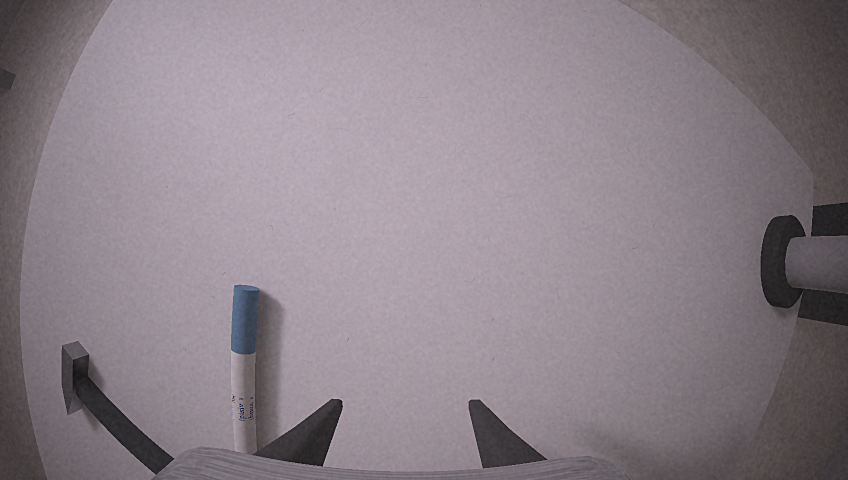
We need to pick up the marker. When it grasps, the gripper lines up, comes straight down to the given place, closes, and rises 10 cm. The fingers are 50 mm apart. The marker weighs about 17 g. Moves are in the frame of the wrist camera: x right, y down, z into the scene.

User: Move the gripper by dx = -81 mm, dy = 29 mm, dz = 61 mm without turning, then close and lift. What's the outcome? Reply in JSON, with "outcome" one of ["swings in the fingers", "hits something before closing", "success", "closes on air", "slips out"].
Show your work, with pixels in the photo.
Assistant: Open fingertips: (248, 386) and (319, 395)
Their height above the table: 6 mm
Way in: a finger hits the marker at (237, 394).
Answer: {"outcome": "hits something before closing"}
